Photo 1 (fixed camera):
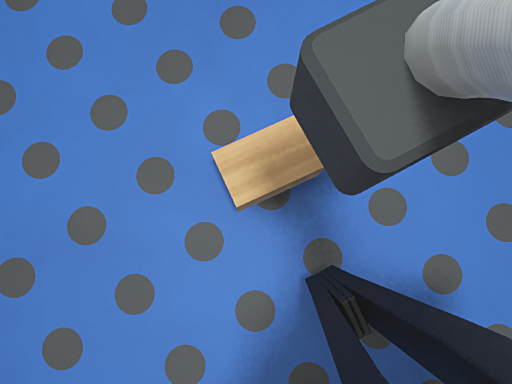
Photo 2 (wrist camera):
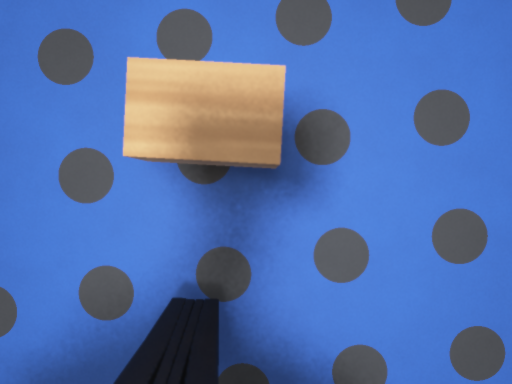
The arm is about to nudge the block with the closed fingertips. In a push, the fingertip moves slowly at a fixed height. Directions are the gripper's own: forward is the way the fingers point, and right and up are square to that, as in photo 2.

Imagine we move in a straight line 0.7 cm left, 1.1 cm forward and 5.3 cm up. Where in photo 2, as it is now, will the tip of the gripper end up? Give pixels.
(177, 135)

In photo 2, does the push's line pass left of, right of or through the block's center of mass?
Left of it

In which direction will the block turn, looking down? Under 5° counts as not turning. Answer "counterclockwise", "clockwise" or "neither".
clockwise

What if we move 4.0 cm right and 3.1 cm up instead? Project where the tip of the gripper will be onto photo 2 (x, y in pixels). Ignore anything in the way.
(341, 222)

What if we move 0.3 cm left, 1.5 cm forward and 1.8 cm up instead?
(195, 241)

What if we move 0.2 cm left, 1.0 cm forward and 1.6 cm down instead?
(194, 345)

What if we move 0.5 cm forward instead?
(199, 309)
